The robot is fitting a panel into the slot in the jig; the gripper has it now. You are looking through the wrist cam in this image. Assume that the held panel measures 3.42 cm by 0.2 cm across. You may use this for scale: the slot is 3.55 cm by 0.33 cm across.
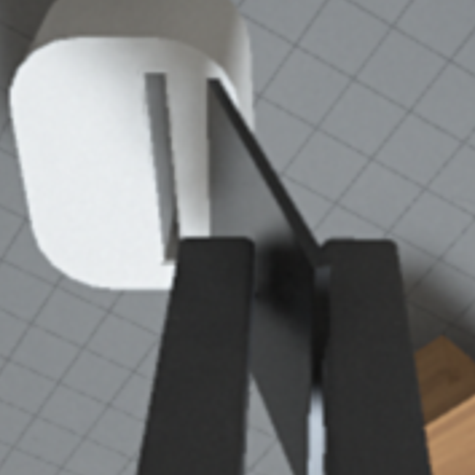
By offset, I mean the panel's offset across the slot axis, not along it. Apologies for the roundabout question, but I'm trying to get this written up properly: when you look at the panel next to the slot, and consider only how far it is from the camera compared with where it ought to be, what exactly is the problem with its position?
It's too close to the camera
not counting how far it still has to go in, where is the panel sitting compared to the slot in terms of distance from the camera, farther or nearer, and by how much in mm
nearer, 3.6 mm
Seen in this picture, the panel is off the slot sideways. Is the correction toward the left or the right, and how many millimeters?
Toward the left, 8.0 mm
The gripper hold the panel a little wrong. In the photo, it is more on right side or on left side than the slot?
Right side
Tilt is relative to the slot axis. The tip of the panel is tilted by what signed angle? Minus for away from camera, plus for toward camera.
-9°
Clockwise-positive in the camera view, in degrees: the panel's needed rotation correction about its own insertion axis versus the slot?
-3°
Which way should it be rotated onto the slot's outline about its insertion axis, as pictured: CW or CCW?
CCW
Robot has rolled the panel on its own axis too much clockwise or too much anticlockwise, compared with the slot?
clockwise
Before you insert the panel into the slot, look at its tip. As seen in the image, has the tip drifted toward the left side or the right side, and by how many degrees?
The left side, 17 degrees
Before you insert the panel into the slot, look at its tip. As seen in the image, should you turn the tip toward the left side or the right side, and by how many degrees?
The right side, 17 degrees
